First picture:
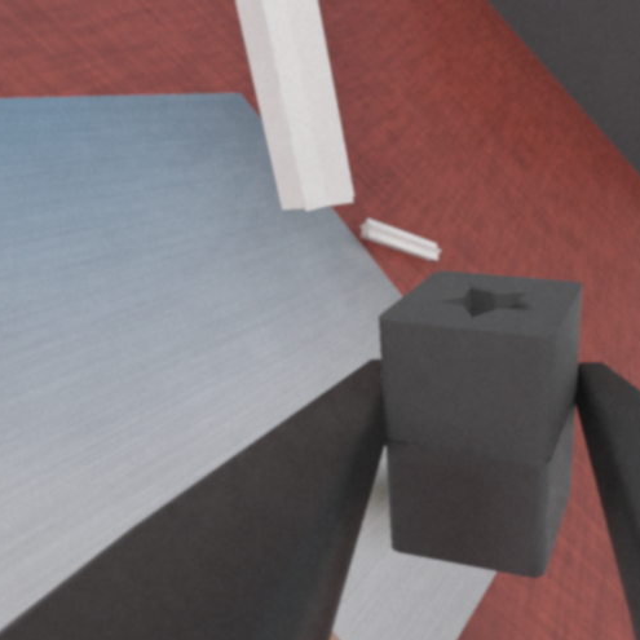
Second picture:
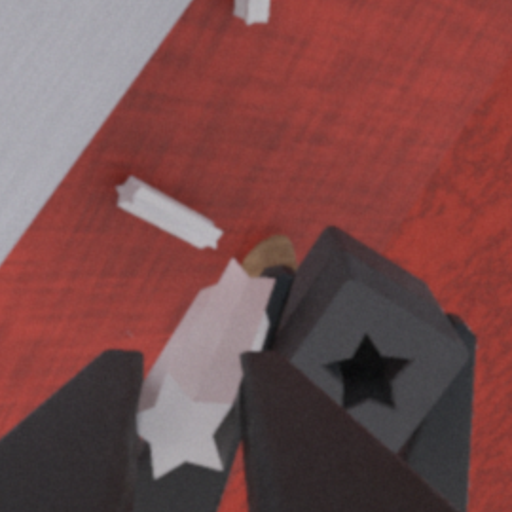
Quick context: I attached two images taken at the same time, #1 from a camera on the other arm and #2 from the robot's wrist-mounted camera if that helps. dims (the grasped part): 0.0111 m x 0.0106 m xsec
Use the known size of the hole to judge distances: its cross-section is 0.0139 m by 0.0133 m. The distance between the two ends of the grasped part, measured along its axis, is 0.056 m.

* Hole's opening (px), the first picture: (487,299)
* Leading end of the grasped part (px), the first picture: (321,203)
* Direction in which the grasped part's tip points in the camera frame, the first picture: [0.13, 0.93, 0.34]
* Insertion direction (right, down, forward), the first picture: [0.00, 0.93, 0.38]
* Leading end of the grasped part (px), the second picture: (240,296)
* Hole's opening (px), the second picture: (367,375)
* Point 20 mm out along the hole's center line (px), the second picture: (384,427)
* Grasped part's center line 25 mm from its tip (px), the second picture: (218,342)
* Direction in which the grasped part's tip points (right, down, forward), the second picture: [0.15, -0.27, 0.95]
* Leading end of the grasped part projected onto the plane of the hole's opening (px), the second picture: (239,274)
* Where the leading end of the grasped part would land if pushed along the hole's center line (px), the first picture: (327,277)

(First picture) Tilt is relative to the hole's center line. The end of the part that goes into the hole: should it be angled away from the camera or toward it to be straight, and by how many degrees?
Away from the camera, 3°

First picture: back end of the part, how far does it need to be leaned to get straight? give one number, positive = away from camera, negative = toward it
-3°

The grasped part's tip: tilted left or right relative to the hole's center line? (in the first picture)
Right

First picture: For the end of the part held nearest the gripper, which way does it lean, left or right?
left

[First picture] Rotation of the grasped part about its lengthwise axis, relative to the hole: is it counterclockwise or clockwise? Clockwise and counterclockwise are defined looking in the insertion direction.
Counterclockwise

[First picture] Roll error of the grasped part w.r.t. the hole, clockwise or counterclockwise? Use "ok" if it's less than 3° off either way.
Counterclockwise

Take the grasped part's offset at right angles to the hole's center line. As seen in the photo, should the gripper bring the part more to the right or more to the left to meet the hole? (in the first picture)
It should bring it more to the right.

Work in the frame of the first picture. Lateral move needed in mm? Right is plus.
23.3 mm

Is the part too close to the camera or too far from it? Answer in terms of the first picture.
Too far

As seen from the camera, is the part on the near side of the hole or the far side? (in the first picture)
far

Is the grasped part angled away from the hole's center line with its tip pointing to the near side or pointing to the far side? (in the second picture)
Far side

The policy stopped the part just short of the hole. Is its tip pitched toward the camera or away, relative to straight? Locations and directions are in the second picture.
Its tip is pitched away from the camera.
